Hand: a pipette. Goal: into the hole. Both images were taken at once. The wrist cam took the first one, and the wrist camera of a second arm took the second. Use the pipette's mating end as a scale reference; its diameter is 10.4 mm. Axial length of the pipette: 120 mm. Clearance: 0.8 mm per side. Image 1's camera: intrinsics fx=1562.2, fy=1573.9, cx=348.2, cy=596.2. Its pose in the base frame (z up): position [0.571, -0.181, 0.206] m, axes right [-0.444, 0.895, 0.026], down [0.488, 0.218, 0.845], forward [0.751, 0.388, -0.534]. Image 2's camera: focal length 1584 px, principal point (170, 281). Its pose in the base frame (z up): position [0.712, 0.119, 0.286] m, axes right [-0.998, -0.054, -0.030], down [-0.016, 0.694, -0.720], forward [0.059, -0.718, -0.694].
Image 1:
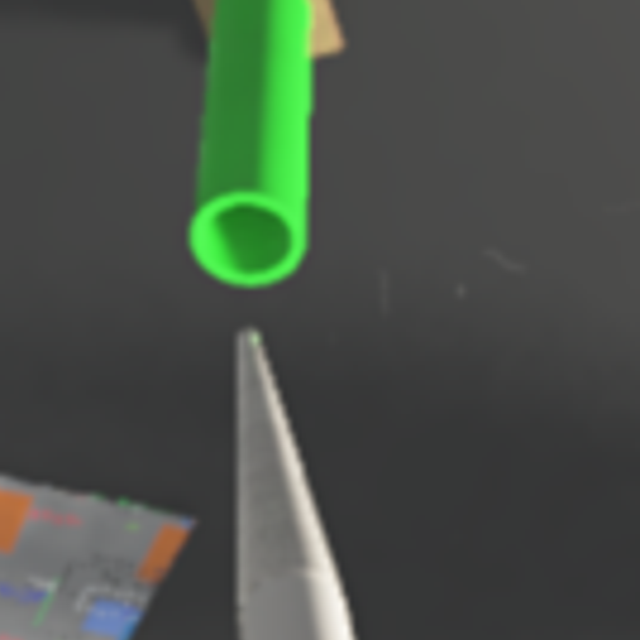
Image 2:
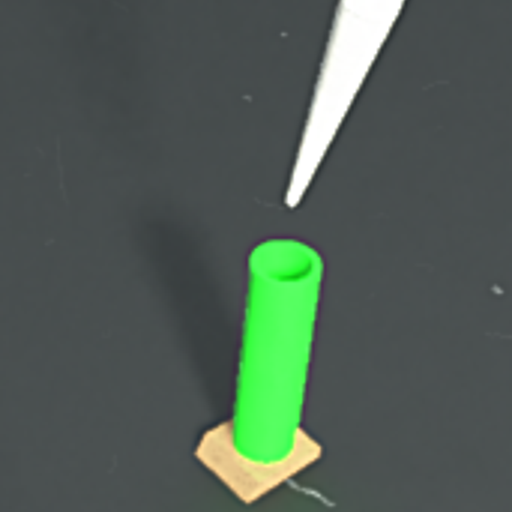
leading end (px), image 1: (247, 336)
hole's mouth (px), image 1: (248, 239)
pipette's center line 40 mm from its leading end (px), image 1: (281, 551)
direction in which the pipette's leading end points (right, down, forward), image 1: [-0.14, -0.69, 0.71]
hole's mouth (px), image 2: (285, 263)
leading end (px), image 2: (291, 201)
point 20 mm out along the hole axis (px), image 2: (295, 187)
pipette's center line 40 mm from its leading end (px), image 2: (352, 43)
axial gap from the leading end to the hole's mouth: 17 mm
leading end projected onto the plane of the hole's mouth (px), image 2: (282, 266)
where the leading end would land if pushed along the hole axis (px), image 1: (252, 245)
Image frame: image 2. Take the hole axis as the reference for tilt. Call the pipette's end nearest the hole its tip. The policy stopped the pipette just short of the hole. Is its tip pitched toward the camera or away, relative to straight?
Its tip is pitched away from the camera.
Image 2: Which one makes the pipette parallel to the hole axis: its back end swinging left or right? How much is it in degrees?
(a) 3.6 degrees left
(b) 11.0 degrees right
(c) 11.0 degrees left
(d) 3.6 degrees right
c
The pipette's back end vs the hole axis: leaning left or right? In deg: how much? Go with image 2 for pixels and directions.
right, 11.0 degrees
